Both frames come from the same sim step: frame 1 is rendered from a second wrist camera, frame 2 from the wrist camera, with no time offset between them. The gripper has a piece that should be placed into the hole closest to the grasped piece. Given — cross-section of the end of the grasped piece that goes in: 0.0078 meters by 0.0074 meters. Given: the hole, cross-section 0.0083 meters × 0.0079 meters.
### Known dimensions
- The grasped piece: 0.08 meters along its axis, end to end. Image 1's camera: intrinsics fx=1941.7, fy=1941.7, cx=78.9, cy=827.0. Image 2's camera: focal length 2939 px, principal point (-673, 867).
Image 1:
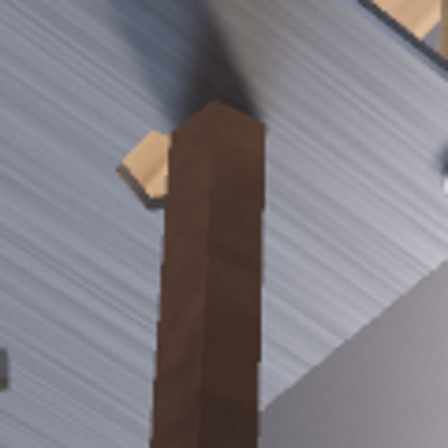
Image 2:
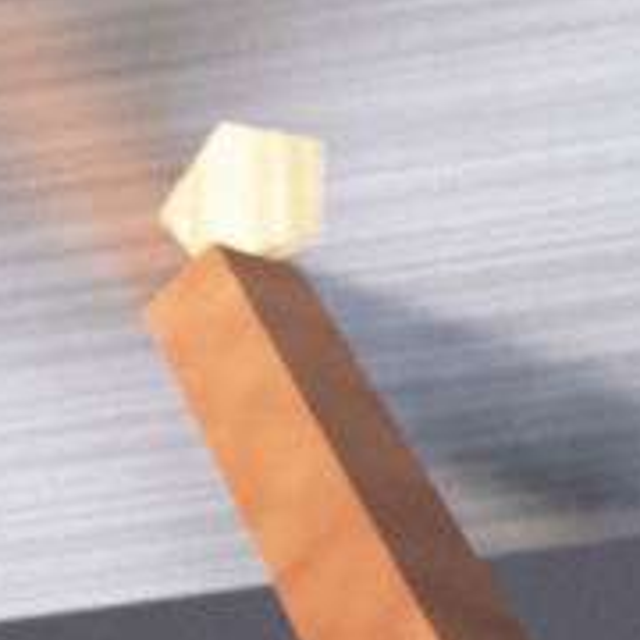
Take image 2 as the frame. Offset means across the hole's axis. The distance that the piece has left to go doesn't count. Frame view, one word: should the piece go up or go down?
up
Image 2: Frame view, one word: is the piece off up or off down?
down
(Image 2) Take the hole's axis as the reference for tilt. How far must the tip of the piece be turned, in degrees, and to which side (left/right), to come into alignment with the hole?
1.8 degrees, left
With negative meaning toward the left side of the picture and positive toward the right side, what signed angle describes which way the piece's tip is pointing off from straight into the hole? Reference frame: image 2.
+1.8°
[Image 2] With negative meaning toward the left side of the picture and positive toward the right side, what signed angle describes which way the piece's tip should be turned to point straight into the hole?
-1.8°
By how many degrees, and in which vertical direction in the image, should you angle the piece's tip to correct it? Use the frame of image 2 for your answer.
1.8° down
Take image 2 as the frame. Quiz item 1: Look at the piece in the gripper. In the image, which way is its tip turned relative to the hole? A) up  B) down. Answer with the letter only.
A
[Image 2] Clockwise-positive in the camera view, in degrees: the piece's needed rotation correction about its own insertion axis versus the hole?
-8.6°
